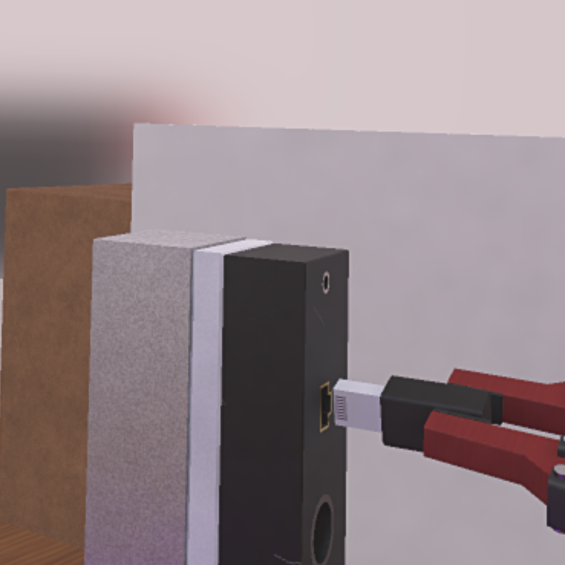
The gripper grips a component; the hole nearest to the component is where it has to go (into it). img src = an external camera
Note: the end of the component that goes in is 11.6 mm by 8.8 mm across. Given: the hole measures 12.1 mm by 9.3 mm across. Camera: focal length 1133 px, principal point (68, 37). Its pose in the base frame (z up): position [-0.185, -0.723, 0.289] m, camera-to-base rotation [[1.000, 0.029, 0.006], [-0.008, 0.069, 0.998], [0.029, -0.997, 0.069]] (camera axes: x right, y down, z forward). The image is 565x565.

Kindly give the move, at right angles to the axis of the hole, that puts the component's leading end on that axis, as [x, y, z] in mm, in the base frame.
[-1.9, -3.1, -1.2]
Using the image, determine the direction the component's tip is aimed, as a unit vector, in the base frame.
[-0.86, 0.51, 0.01]
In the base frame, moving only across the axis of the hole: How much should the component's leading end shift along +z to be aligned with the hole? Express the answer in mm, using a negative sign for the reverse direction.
-1
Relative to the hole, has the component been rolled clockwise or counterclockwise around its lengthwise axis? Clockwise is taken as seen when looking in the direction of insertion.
counterclockwise
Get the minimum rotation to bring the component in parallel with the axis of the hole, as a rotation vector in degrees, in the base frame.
[0, 0, 0]
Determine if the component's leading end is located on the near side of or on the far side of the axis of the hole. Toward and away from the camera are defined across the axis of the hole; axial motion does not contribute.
far side
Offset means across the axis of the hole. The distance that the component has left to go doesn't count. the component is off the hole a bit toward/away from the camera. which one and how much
away, 3 mm
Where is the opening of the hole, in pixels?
(324, 406)
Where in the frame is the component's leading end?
(336, 401)
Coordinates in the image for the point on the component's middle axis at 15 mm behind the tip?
(386, 409)
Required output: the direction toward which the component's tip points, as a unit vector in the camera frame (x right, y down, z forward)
[-0.86, 0.00, 0.50]
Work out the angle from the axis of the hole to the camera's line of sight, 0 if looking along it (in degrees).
73
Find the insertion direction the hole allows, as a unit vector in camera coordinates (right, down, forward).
[-0.86, 0.01, 0.51]
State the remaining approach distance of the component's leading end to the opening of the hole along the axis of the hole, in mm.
3 mm
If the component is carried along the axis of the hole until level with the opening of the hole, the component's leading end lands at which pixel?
(328, 400)
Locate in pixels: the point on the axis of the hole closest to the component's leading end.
(333, 408)
